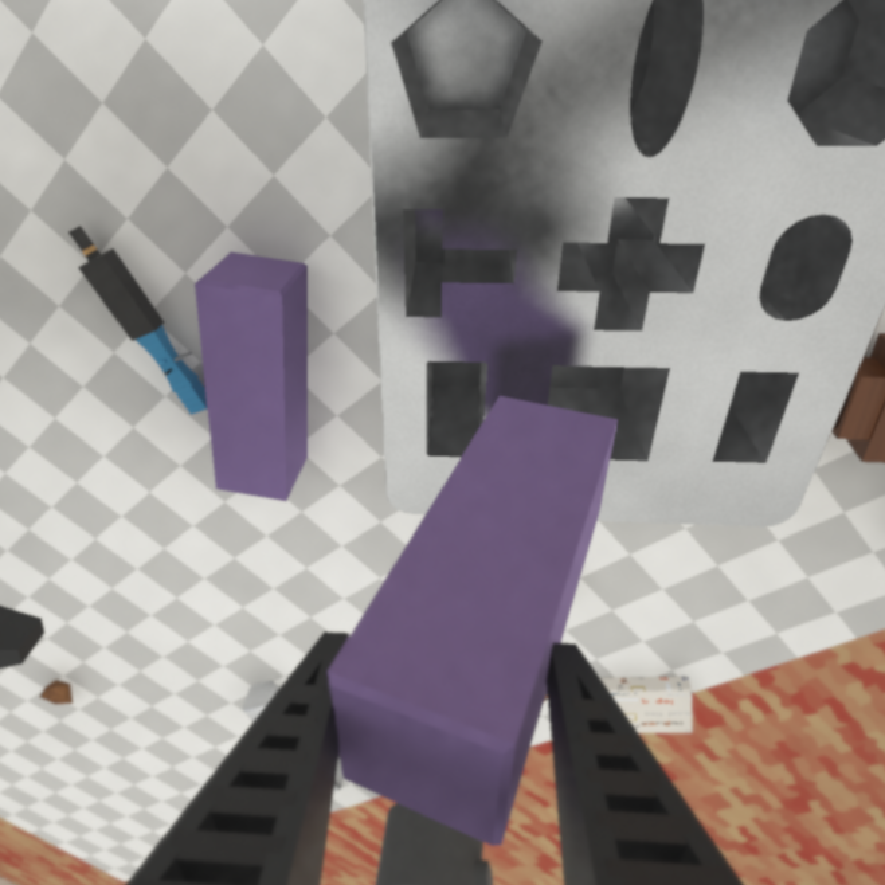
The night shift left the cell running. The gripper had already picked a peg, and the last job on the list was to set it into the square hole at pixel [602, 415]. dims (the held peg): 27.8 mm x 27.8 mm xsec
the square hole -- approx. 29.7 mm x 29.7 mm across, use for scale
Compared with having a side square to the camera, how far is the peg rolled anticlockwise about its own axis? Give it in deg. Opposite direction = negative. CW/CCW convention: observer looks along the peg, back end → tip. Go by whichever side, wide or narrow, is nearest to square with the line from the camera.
+13
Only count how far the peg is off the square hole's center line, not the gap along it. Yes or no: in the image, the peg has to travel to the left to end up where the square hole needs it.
No
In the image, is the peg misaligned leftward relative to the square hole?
Yes
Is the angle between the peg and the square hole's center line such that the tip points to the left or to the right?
Right
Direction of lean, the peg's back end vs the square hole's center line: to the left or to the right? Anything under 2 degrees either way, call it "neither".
Left
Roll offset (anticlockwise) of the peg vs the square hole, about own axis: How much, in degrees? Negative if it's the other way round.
0
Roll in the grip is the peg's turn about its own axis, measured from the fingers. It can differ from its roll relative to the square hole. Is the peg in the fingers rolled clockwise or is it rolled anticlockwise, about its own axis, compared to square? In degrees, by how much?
0 degrees
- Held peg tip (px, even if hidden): (551, 452)
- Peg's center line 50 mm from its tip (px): (488, 596)
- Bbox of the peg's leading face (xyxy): [499, 398, 612, 504]
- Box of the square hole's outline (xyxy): [541, 365, 670, 461]
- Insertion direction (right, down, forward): [0.07, -0.56, 0.82]
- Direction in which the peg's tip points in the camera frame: [0.40, -0.52, 0.75]
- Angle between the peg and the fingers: 20 degrees
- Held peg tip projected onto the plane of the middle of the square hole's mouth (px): (544, 413)
